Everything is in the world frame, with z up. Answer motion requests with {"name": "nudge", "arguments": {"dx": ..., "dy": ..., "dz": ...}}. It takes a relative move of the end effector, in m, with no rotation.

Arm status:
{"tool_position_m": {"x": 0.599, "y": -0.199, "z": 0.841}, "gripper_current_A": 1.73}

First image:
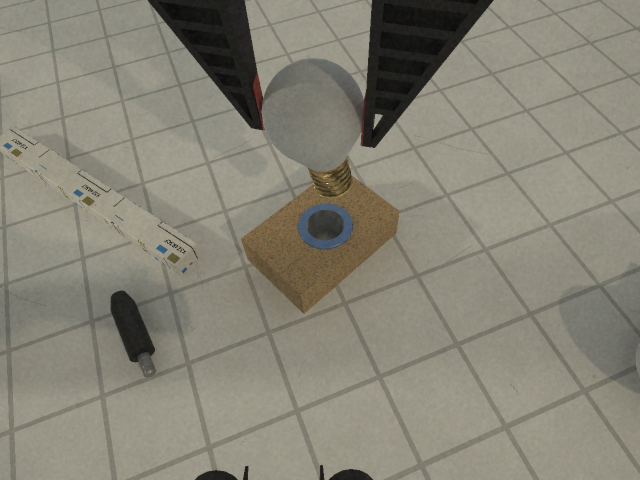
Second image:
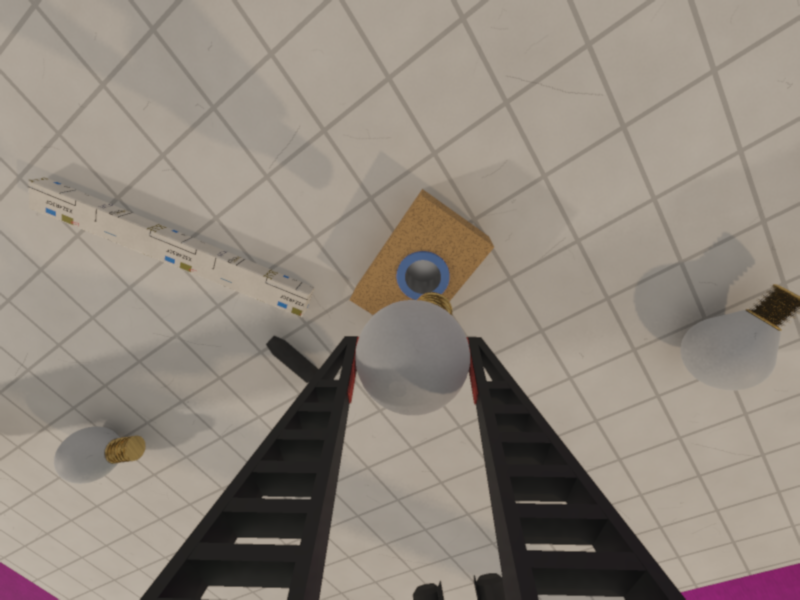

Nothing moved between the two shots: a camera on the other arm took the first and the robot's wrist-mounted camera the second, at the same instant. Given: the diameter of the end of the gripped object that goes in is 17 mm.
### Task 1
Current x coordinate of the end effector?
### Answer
0.599 m

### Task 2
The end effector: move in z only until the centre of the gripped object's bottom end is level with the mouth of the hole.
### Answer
{"name": "nudge", "arguments": {"dx": 0.000, "dy": 0.000, "dz": -0.033}}

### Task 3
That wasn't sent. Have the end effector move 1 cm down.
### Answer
{"name": "nudge", "arguments": {"dx": 0.000, "dy": 0.000, "dz": -0.010}}
